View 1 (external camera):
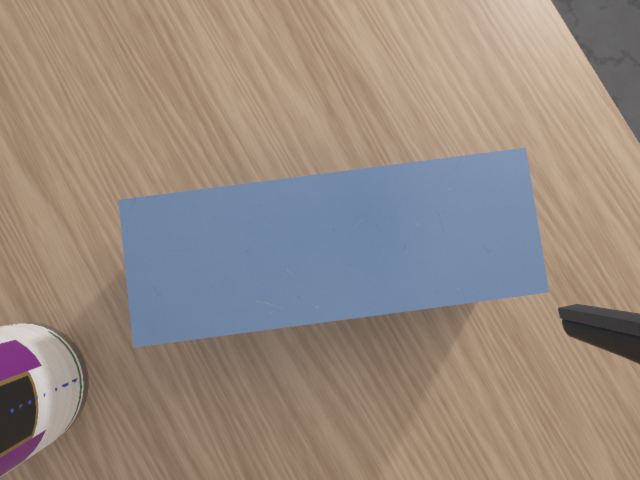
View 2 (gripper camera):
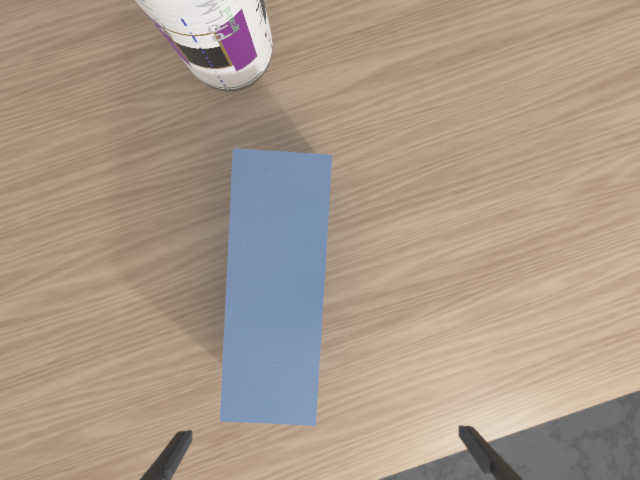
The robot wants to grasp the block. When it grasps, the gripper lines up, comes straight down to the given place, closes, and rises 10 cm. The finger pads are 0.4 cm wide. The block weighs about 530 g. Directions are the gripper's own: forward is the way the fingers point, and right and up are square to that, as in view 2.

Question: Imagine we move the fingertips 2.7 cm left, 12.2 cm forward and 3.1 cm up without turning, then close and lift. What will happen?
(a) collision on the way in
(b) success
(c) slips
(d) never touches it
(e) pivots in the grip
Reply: b
